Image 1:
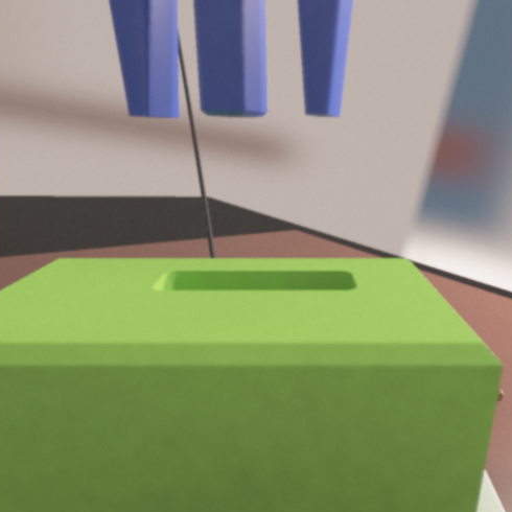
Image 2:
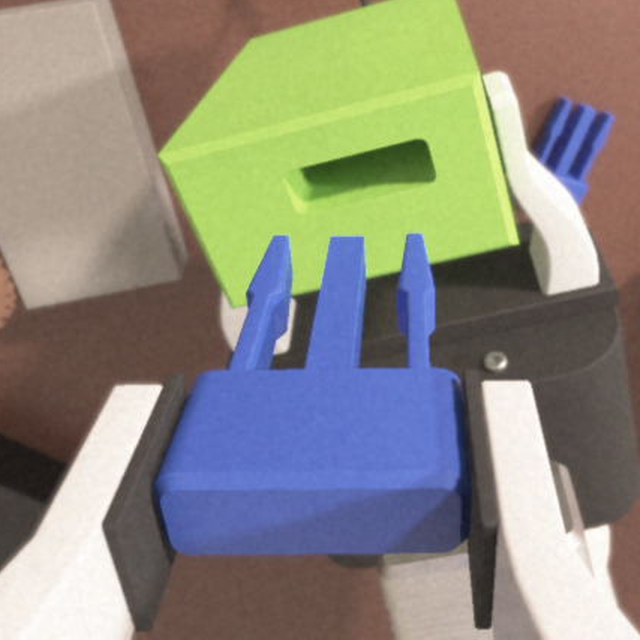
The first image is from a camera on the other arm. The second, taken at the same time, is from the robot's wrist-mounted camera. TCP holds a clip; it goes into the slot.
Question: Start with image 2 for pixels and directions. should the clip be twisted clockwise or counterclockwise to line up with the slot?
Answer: counterclockwise

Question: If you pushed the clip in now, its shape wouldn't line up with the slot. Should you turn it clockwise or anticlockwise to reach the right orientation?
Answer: Turn it anticlockwise.

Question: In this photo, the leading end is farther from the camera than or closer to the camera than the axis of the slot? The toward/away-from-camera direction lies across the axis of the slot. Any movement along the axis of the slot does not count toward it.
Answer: Farther

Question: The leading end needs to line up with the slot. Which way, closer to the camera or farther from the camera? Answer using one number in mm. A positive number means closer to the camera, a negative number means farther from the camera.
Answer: 3

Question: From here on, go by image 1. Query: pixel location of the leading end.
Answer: (235, 116)

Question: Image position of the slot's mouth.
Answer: (256, 279)

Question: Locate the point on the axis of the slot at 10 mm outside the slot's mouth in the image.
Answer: (254, 199)

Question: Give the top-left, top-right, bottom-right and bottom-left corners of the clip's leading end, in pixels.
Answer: (127, 116), (328, 114), (340, 116), (162, 118)

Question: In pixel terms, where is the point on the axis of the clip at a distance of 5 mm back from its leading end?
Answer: (233, 63)

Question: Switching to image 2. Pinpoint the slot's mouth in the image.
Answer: (360, 177)

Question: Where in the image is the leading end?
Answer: (348, 256)

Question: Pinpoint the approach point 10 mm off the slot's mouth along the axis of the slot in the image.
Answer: (356, 205)

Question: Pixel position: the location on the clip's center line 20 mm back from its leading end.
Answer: (336, 348)

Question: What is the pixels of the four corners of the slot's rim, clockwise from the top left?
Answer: (280, 172), (426, 136), (438, 182), (297, 216)

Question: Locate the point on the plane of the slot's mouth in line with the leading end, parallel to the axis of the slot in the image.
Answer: (357, 195)

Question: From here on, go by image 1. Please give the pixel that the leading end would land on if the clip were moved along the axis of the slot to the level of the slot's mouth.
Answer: (242, 287)

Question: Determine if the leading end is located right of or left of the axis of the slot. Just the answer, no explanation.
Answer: Left

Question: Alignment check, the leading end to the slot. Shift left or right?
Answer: Right
